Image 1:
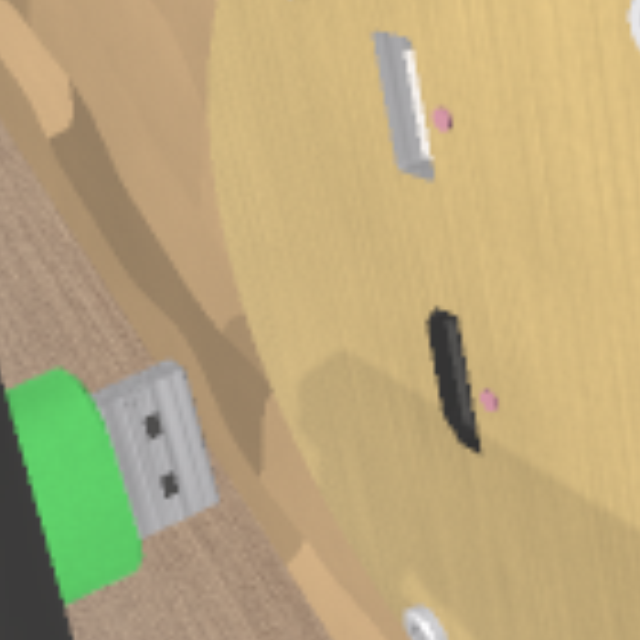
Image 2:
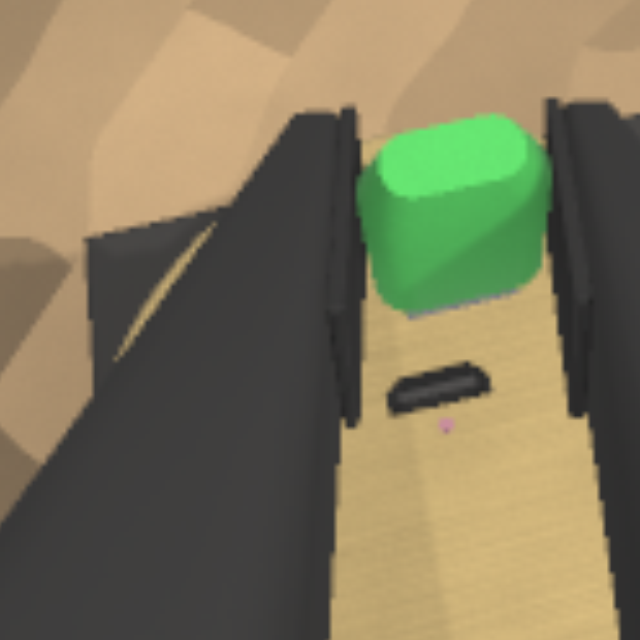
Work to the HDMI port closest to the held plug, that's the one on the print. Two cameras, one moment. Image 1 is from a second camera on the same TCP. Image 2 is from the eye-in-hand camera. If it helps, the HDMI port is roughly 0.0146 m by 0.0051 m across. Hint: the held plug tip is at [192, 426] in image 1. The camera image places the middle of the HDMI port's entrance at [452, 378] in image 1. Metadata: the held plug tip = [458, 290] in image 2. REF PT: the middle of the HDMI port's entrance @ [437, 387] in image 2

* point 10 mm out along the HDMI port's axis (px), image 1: [357, 423]
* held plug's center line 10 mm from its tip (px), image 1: [92, 472]
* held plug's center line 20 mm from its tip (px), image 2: [456, 224]
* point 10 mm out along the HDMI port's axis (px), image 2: [435, 364]
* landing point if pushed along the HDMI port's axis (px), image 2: [461, 352]
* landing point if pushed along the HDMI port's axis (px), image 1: [417, 322]

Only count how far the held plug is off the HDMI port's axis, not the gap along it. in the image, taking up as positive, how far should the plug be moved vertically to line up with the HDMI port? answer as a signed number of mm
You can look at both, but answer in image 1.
-5.9 mm

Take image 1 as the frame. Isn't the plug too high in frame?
Yes

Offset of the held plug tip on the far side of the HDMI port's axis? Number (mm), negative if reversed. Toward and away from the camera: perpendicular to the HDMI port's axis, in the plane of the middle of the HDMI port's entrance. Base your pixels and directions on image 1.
0.9
